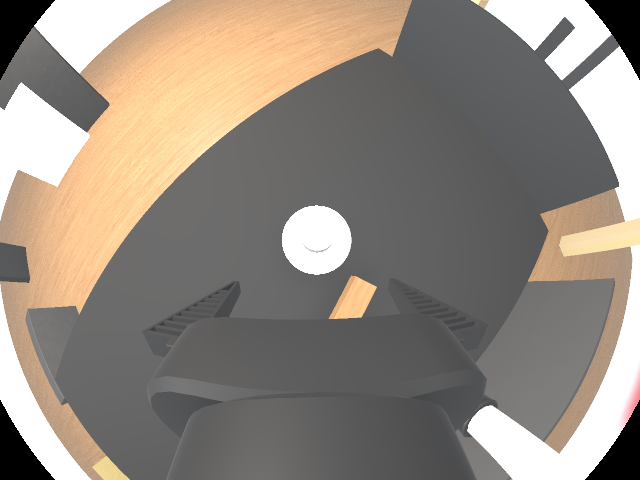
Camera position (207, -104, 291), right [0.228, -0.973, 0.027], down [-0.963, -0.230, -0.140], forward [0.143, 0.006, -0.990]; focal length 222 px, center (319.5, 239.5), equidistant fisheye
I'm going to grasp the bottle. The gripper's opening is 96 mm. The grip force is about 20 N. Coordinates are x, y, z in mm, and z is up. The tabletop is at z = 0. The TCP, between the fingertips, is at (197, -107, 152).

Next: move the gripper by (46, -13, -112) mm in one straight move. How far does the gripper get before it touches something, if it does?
About 100 mm
